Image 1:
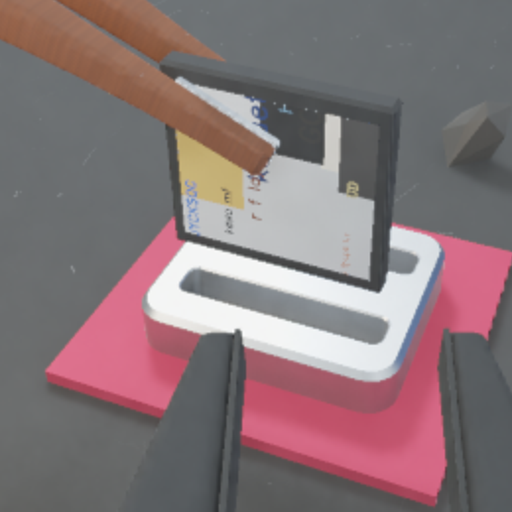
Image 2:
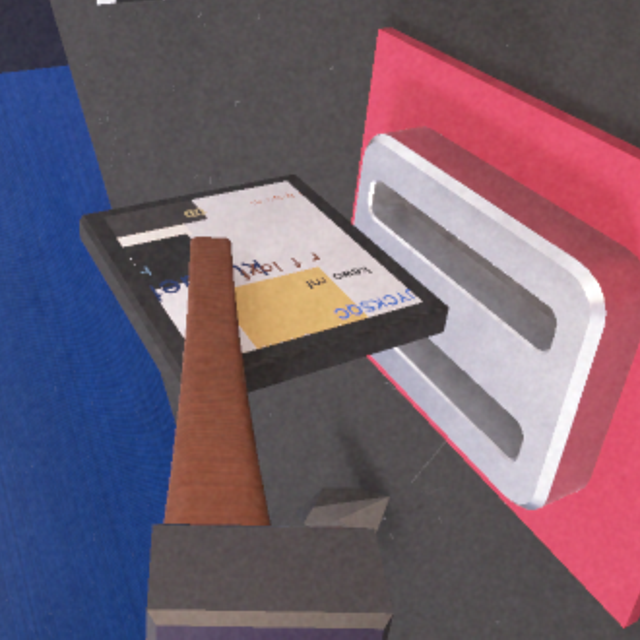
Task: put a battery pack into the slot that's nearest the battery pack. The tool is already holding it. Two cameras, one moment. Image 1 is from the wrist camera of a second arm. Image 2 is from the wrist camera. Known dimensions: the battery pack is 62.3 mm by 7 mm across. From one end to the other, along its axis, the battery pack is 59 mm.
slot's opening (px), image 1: [282, 303]
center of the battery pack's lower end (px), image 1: [279, 260]
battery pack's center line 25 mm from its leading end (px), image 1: [278, 190]
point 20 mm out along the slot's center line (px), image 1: [281, 254]
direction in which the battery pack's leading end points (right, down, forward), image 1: [-0.03, 0.80, 0.60]
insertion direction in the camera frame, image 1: [-0.03, 0.80, 0.60]
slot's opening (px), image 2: [449, 257]
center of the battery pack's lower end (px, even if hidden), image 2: [362, 243]
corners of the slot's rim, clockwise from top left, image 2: [373, 177], [557, 315], [545, 357], [368, 213]
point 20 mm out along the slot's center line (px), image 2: [383, 274]
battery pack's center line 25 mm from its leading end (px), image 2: [269, 265]
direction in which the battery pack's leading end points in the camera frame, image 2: [0.90, -0.17, 0.40]
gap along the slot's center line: 25 mm
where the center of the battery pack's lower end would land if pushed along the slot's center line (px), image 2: [447, 222]
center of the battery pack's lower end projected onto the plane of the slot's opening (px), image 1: [280, 324]
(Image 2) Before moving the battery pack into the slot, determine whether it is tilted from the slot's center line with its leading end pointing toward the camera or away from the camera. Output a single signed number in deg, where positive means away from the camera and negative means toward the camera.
0
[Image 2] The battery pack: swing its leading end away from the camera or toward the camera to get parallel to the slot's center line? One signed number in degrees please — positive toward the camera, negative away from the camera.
0
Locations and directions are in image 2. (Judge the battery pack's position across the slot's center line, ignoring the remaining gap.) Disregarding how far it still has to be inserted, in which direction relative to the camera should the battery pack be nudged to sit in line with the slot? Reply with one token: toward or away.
away
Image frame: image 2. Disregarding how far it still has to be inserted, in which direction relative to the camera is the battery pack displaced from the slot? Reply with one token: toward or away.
toward
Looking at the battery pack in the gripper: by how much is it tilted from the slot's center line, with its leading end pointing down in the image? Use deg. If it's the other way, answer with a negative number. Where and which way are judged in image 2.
0
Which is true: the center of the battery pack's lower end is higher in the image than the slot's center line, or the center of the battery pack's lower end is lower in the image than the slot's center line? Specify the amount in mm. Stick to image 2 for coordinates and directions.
higher, 8 mm
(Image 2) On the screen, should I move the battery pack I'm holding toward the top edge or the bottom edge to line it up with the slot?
bottom
